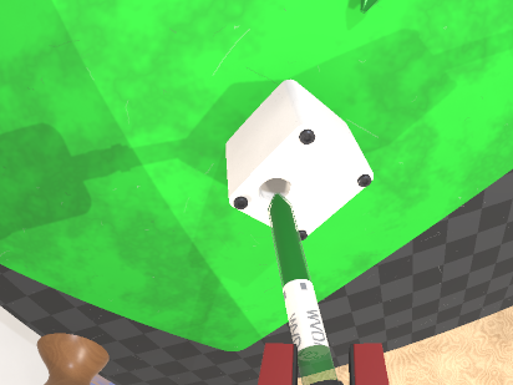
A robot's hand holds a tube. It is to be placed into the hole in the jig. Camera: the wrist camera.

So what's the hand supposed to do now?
It's lined up and straight, so guide it straight in.
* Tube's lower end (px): [277, 194]
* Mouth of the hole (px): [275, 191]
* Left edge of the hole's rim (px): [260, 194]
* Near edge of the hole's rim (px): [273, 179]
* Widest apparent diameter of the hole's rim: 30 px
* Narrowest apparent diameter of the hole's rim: 23 px
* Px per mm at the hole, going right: 2.1
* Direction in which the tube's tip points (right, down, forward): [-0.22, -0.73, 0.65]
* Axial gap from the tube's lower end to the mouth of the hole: 3.2 mm
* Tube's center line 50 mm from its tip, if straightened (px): [296, 280]
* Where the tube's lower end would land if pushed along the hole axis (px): [276, 190]
